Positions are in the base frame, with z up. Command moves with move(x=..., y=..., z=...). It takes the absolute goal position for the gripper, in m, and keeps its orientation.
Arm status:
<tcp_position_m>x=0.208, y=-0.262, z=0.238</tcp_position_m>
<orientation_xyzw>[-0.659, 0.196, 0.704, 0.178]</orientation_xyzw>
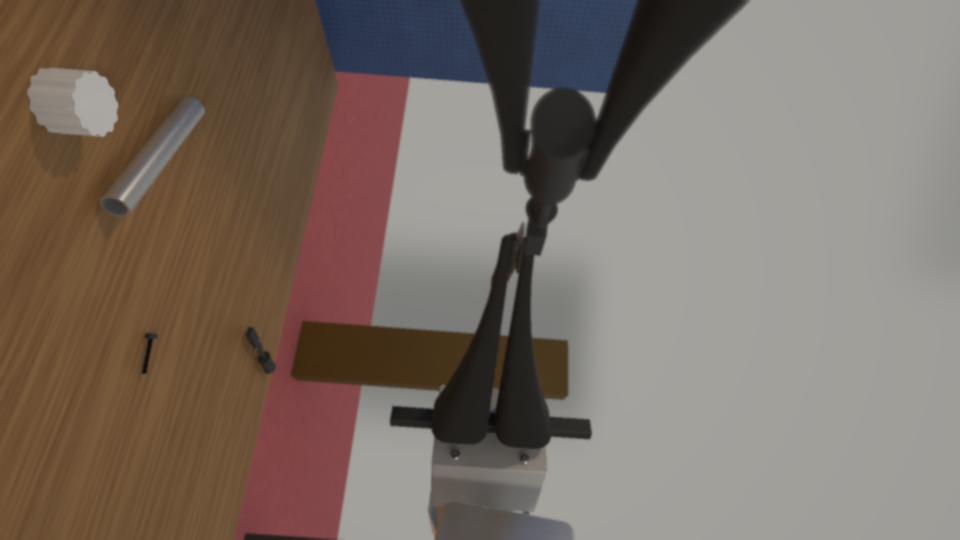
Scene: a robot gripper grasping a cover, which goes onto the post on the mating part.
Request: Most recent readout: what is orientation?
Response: [-0.659, 0.196, 0.704, 0.178]
